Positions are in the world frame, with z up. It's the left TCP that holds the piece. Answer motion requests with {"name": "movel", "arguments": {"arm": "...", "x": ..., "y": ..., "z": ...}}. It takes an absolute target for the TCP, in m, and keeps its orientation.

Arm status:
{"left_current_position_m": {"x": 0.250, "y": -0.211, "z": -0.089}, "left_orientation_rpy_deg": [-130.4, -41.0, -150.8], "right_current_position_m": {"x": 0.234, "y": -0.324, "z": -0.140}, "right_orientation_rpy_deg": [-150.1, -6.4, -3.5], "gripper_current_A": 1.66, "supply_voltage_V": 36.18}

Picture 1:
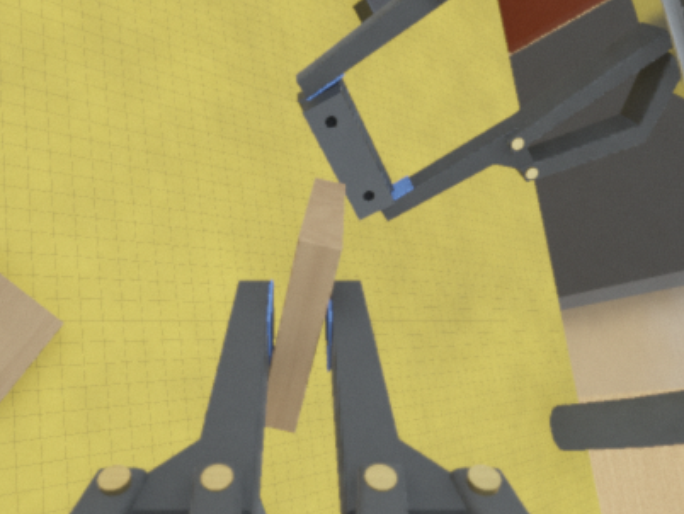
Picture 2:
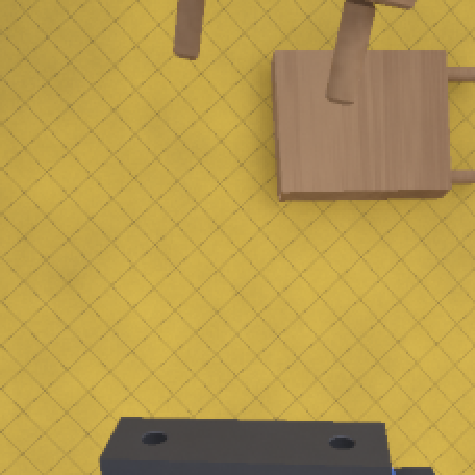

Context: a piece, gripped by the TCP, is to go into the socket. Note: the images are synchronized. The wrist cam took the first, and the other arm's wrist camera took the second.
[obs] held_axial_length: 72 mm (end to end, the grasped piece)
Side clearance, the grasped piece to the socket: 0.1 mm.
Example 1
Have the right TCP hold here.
{"name": "movel", "arguments": {"arm": "right", "x": 0.234, "y": -0.324, "z": -0.140}}
